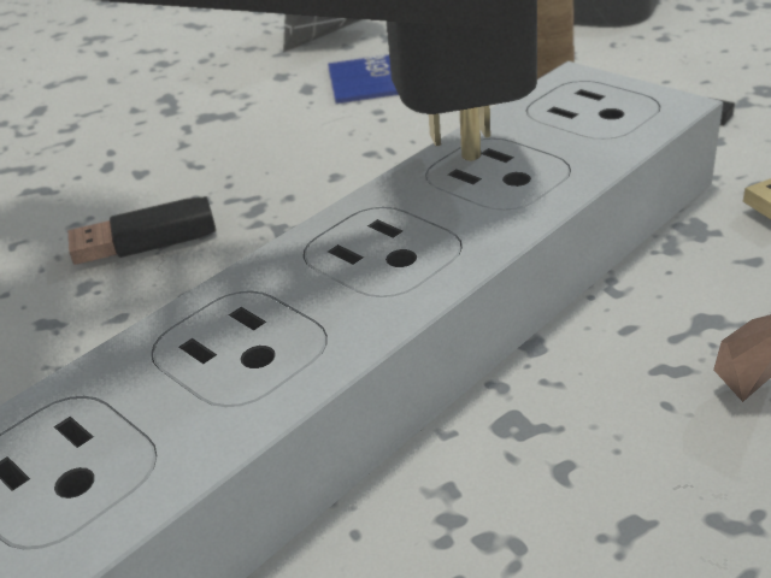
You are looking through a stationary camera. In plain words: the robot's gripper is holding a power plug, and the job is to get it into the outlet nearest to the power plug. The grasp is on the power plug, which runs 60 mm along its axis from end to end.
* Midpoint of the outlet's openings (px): [497, 171]
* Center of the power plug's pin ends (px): [465, 146]
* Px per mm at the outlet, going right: 4.1
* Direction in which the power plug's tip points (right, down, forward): [0.09, 0.80, 0.59]
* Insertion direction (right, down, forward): [0.09, 0.80, 0.59]
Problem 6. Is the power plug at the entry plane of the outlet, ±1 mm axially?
No
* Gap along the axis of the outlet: 4.0 mm
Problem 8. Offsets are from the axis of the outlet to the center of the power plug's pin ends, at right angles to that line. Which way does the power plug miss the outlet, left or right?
left
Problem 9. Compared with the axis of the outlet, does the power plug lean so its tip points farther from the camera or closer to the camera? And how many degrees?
0 deg
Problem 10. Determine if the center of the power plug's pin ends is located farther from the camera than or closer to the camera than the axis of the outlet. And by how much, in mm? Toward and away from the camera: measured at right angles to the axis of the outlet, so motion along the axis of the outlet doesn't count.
Farther, 6.4 mm
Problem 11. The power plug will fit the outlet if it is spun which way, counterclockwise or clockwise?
counterclockwise
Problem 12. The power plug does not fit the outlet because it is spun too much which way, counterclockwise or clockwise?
clockwise
